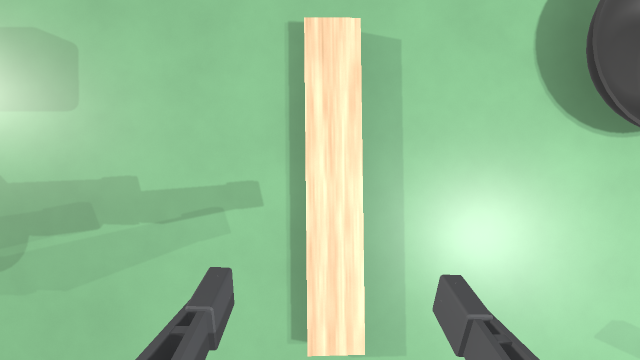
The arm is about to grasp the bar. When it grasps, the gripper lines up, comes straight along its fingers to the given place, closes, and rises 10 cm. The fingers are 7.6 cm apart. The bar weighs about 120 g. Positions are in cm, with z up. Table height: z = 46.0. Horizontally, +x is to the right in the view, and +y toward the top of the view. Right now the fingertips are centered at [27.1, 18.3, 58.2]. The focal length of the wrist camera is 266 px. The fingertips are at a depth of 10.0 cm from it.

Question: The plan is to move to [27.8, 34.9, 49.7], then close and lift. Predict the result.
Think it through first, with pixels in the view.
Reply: Open fingertips: [282, 2] and [389, 8]
Their height above the table: 3.7 cm
Way in: clear.
Between the pads: nothing. They close 1.7 cm short of it.
Answer: The fingers miss it, and close on air.
